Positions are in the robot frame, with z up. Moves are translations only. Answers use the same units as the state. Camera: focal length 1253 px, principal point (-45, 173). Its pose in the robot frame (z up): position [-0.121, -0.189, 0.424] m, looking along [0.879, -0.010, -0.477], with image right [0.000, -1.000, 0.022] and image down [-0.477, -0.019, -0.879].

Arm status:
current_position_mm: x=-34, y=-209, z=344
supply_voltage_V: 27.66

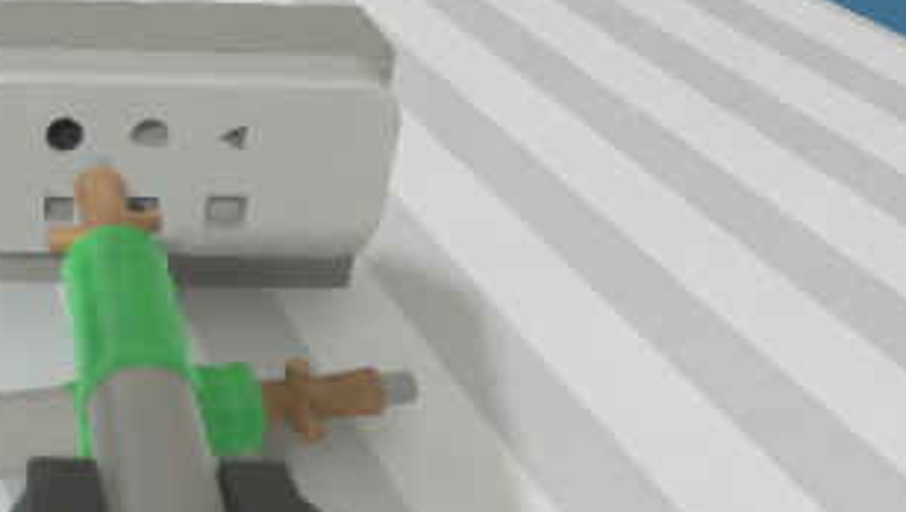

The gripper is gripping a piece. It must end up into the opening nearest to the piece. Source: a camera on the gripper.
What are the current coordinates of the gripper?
x=-34, y=-209, z=344
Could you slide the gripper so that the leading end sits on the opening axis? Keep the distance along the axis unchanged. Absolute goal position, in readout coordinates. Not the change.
x=-34, y=-206, z=342
